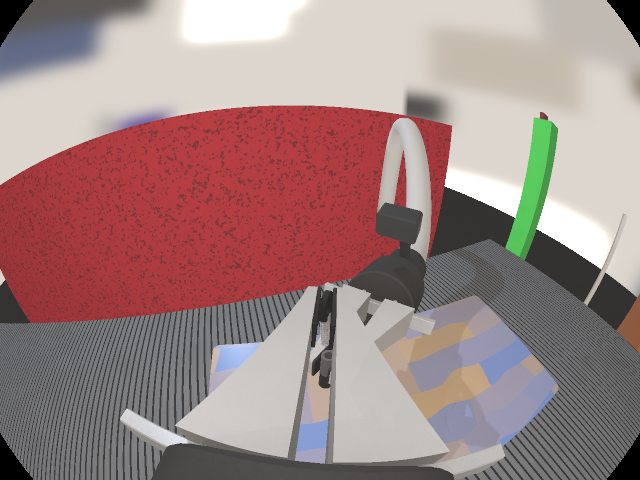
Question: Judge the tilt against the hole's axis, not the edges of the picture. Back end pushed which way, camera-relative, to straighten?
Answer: Away from the camera.

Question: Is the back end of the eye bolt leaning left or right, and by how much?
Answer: Left, 2°

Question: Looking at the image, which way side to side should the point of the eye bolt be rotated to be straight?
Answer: Left

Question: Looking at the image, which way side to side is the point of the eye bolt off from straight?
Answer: Right

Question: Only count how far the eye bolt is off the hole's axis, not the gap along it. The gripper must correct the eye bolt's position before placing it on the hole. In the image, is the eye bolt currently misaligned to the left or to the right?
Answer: To the left
